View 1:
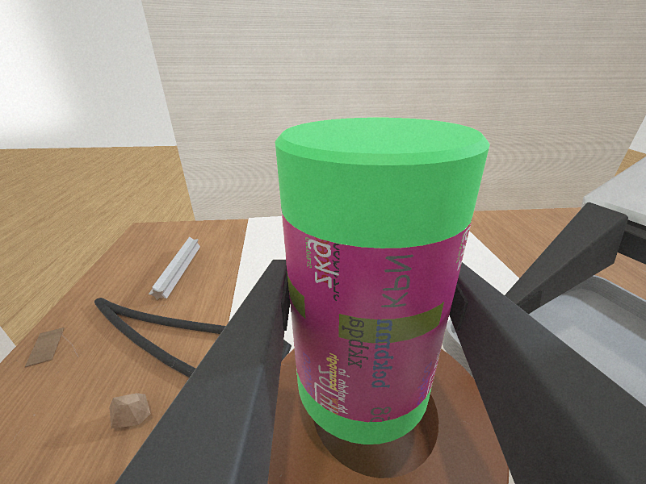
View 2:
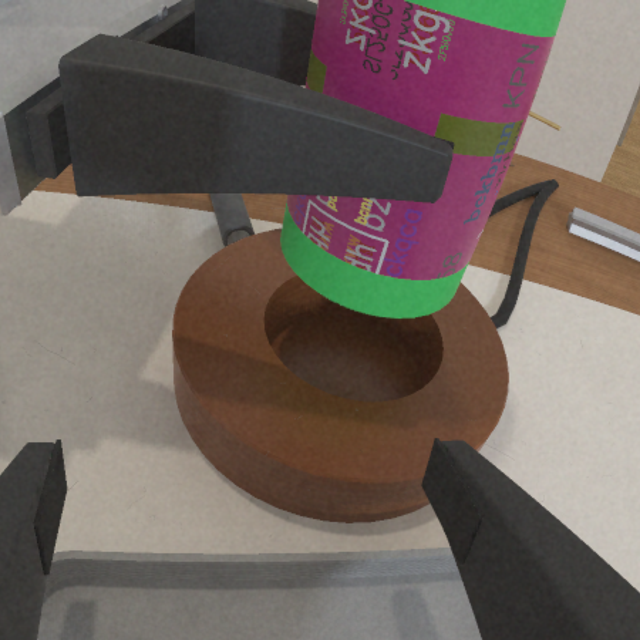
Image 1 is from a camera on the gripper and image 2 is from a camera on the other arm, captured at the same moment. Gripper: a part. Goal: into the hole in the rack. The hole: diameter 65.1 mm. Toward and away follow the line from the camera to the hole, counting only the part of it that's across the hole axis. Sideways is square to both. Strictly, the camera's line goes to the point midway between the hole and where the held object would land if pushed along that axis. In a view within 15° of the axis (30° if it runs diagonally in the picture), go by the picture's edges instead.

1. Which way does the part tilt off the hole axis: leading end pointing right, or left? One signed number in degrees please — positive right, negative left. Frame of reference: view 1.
2
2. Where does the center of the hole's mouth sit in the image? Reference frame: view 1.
x=373, y=405
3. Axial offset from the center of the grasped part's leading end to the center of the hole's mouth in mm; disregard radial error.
24.9 mm
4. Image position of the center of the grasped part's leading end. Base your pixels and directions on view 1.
x=361, y=379
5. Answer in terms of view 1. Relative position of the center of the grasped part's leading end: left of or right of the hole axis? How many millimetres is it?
Left, 7.5 mm
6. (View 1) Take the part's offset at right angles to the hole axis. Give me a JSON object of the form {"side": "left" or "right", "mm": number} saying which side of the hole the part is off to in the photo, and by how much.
{"side": "left", "mm": 7.5}
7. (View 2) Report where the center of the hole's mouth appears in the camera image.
x=355, y=327
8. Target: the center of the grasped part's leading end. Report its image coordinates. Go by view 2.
x=369, y=257
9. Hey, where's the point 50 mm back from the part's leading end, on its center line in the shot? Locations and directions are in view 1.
x=367, y=297
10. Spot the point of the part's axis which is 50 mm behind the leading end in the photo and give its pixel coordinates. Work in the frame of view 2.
x=408, y=123
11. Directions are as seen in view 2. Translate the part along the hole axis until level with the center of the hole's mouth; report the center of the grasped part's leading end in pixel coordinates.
x=355, y=311
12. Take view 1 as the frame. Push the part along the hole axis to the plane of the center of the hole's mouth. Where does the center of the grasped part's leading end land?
x=358, y=408
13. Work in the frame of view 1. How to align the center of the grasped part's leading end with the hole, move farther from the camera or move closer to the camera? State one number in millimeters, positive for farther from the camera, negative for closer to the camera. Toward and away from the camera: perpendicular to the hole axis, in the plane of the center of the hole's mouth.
3.5
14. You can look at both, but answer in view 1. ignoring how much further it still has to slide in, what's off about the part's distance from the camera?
it's too close
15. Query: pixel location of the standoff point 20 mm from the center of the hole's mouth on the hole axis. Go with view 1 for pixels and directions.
x=377, y=382
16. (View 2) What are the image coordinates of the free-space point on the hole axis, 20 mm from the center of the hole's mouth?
x=367, y=285
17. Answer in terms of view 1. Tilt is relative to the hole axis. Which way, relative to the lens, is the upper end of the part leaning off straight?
Away from the lens
